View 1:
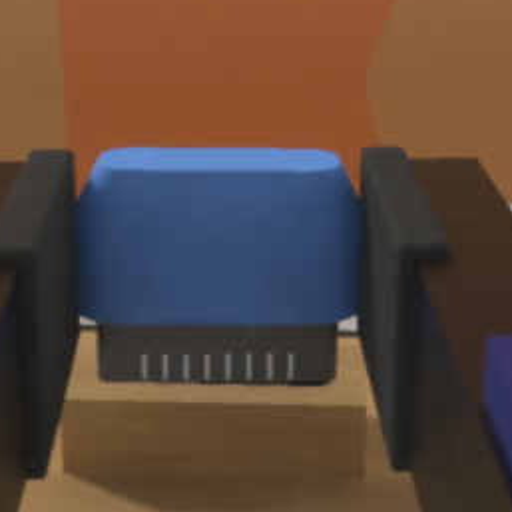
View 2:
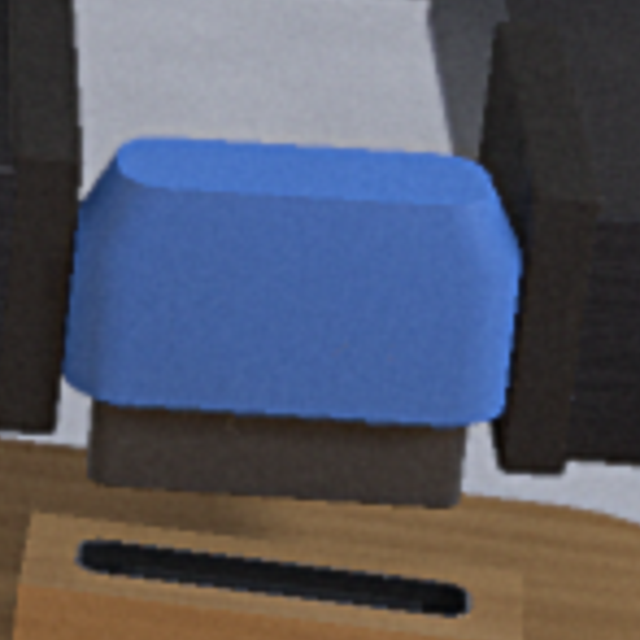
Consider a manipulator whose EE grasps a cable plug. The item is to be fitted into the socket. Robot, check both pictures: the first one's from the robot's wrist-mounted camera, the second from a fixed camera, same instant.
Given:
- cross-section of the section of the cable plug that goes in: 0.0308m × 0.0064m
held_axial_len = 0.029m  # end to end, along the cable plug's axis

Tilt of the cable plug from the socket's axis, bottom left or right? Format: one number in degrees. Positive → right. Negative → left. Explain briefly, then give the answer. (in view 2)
Bottom at (271, 481)
20 mm back along its center line: (293, 267)
If it were straight, that would be at (297, 258)
The difference has a component of 3.3 px left
At about 12.34 px/mm, that's 3.3 / 12.34 = 0.3 mm
Its top leans asin(0.3 / 20) = 1° that way, so its bottom points right
Final answer: 1

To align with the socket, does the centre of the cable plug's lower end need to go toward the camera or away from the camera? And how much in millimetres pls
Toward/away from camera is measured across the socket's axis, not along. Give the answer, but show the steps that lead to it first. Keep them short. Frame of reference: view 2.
View 2: bottom at (271, 481), socket at (272, 578)
View 1: bottom at (217, 372), socket at (217, 371)
Let g be the gap along the axis, d the offset away from view 2's camera, and s the offset to the right in view 2
s ≈ -1.0 mm
In view 2 it looks 8.0 mm out along the axis: 0.93 g + 0.38 d = 8.0
In view 1 it looks -0.2 mm out along the axis: 0.86 g - 0.5 d + 0.05 s = -0.2
Solving: g = 5.0 mm, d = 8.9 mm
Final answer: toward, 8.9 mm

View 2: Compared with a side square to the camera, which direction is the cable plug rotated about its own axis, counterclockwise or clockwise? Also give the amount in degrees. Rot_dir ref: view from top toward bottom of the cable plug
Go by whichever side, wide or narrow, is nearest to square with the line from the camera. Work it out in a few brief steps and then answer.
Across its bottom, its midline runs from (85, 469) to (458, 494)
Square to the camera, that would run from (86, 461) to (458, 502)
So it's rolled about 5° counterclockwise
Final answer: counterclockwise, 5°

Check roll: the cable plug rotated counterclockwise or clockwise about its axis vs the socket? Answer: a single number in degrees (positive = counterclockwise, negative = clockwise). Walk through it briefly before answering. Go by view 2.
Across its bottom, its midline runs from (85, 469) to (458, 494)
Matched to the socket, that would run from (86, 461) to (459, 502)
So it's rolled about 5° counterclockwise
Final answer: 5

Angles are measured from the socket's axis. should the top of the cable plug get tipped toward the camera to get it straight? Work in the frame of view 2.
no

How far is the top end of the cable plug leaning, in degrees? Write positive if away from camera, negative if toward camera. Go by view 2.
-6°

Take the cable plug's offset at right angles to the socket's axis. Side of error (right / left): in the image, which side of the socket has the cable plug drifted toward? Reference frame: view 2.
Left

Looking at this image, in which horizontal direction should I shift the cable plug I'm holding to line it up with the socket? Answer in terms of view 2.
To the right.
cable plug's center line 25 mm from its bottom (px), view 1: (219, 188)
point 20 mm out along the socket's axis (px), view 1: (215, 238)
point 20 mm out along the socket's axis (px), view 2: (298, 352)
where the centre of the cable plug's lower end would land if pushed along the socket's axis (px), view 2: (265, 537)
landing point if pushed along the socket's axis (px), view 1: (218, 406)
